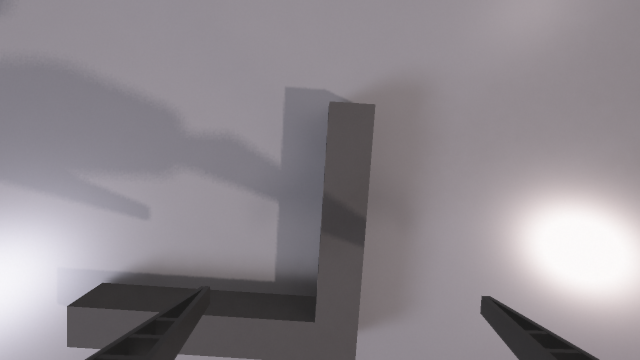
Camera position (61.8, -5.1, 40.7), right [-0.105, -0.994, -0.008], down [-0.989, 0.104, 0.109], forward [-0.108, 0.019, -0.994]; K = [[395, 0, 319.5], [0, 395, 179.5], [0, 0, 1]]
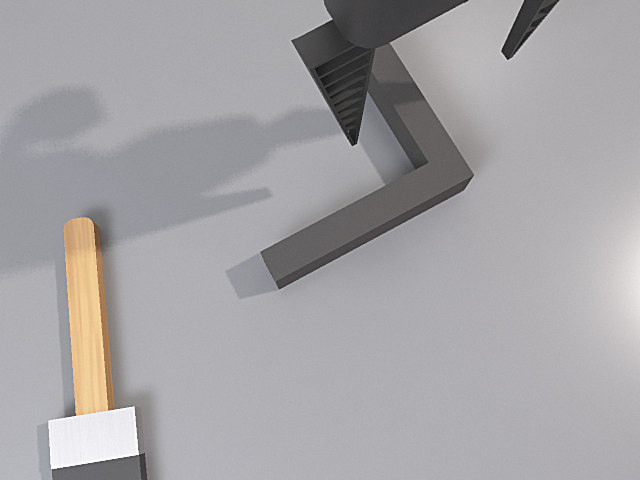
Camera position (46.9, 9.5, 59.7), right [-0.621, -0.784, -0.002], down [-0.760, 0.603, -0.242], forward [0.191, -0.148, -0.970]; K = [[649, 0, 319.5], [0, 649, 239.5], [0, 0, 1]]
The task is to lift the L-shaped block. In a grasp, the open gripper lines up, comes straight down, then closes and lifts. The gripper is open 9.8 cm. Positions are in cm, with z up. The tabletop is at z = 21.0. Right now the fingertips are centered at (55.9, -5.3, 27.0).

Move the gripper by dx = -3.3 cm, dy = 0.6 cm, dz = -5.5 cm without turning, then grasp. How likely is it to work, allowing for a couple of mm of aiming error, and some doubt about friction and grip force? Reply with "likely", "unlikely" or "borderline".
unlikely

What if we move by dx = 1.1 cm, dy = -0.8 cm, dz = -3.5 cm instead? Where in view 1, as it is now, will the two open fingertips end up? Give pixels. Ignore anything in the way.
(246, 238) and (465, 245)

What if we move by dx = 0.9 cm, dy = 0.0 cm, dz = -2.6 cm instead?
(224, 251) and (455, 259)

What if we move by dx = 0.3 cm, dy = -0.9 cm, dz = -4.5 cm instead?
(255, 248) and (461, 255)

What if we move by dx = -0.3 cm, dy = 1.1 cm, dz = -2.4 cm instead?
(202, 280) and (433, 288)
